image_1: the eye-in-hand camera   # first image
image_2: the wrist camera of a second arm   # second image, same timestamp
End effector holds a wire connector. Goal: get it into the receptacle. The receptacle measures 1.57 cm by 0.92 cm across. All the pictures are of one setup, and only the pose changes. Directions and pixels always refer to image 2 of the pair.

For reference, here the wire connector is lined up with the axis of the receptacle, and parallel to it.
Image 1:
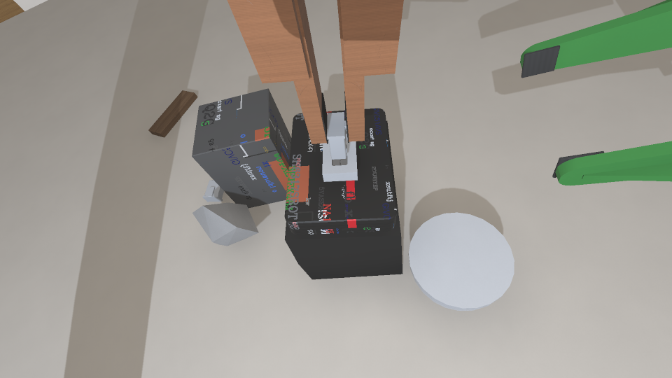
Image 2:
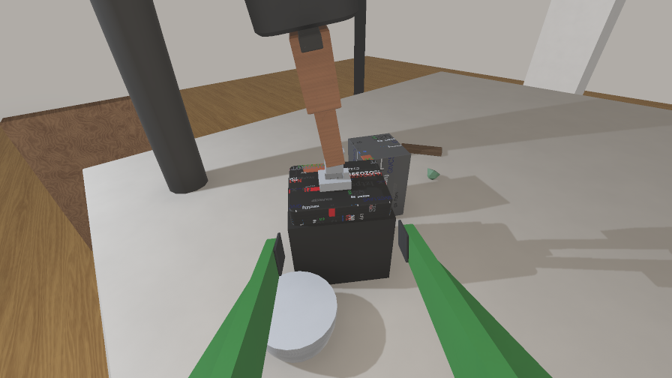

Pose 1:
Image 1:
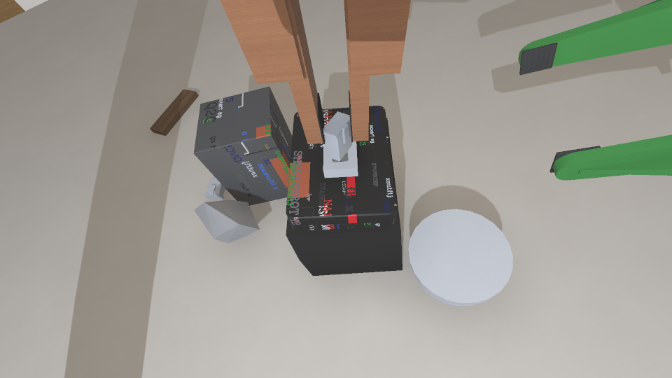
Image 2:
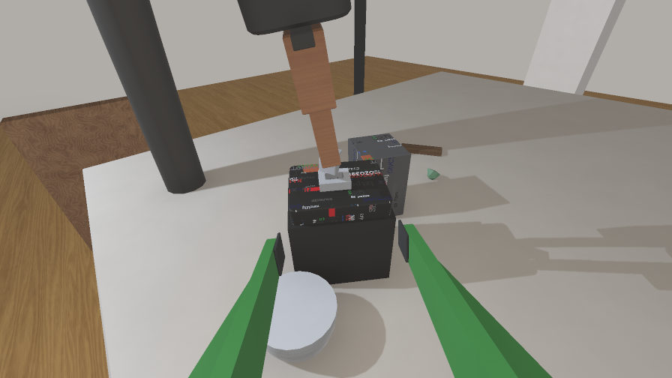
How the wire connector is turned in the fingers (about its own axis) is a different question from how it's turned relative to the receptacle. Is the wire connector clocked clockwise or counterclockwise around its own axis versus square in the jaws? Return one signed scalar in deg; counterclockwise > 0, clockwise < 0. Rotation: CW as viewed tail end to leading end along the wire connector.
-31
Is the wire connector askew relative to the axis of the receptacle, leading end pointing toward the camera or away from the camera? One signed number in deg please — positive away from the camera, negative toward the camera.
-1

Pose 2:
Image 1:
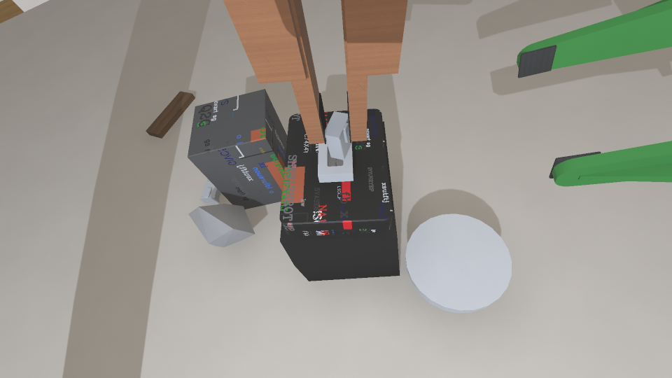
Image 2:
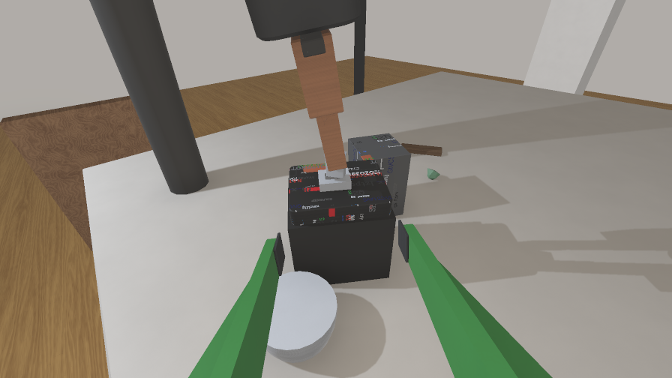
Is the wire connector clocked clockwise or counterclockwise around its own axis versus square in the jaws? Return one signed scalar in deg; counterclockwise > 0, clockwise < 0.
-21
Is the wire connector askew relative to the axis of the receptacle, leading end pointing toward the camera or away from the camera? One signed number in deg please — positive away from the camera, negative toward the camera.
-4

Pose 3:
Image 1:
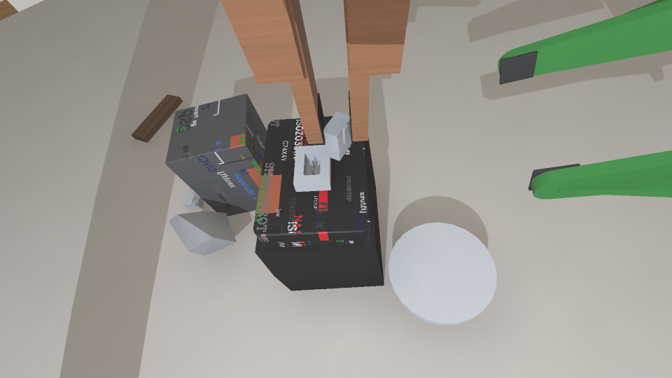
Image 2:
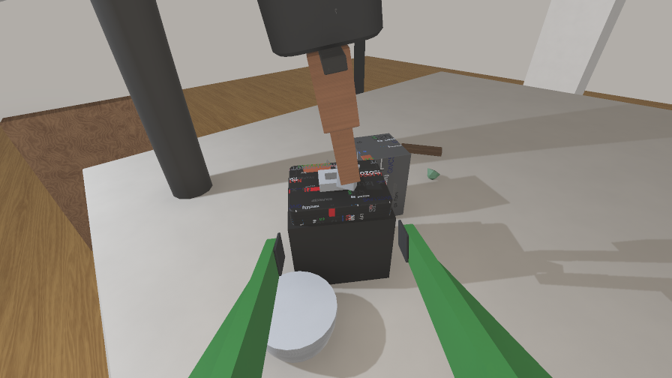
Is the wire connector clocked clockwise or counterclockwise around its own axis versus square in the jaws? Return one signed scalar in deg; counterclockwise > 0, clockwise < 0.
-29
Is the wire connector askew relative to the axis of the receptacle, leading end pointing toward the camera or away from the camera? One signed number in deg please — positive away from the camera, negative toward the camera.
0
